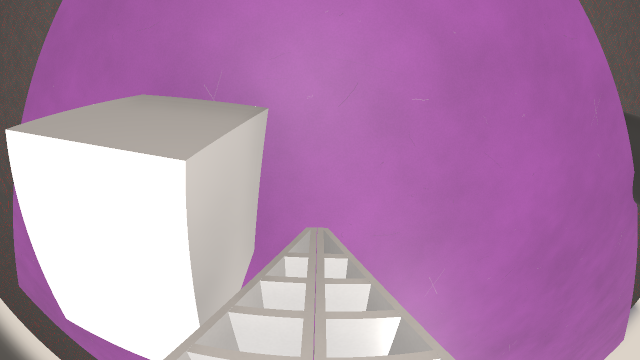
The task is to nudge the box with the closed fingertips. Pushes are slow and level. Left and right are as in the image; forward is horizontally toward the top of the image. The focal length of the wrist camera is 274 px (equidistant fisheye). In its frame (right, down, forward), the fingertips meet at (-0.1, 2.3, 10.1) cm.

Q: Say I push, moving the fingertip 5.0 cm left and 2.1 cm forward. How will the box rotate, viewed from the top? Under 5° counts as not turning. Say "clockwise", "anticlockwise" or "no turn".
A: anticlockwise
